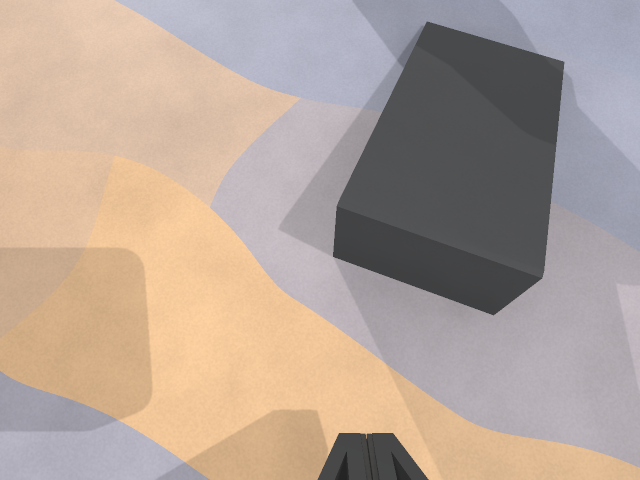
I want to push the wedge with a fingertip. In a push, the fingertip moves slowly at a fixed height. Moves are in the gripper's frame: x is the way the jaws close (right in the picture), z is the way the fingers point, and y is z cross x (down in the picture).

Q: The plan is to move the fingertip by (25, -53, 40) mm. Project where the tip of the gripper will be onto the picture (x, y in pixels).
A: (454, 181)

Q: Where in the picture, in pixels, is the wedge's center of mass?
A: (453, 170)

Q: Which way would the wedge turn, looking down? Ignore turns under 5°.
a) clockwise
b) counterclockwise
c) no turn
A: c
